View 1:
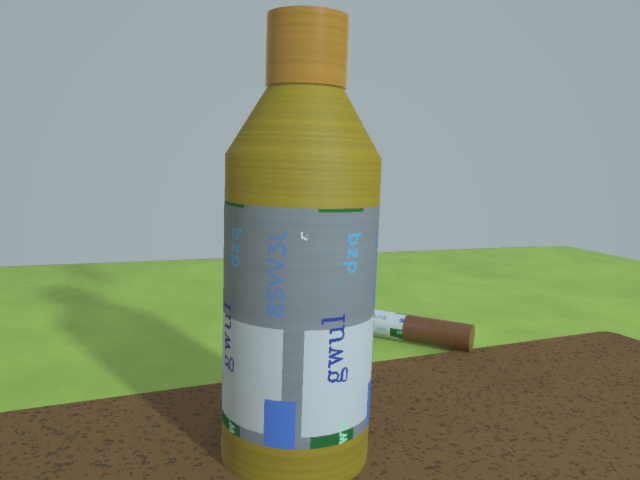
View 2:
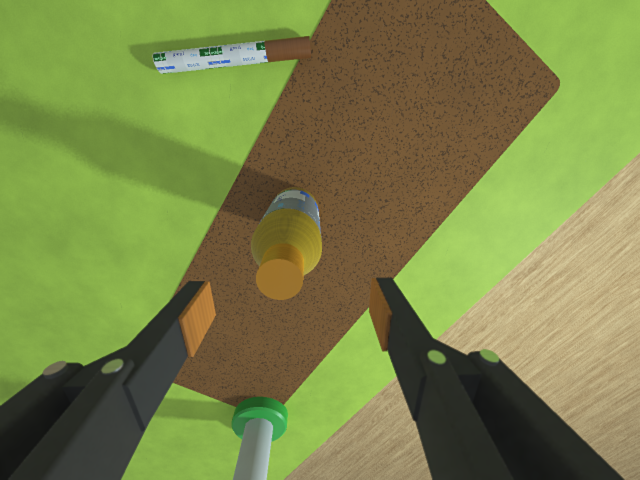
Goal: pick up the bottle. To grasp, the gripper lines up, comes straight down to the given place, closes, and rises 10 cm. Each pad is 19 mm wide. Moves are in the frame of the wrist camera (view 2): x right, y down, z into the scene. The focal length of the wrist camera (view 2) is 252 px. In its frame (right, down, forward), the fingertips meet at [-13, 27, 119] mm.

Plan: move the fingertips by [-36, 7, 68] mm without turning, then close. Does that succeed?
No

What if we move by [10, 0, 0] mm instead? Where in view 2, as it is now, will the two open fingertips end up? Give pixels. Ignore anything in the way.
[234, 298] and [390, 295]

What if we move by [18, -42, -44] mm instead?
[208, 190] and [457, 187]

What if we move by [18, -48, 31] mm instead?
[264, 204] and [389, 203]
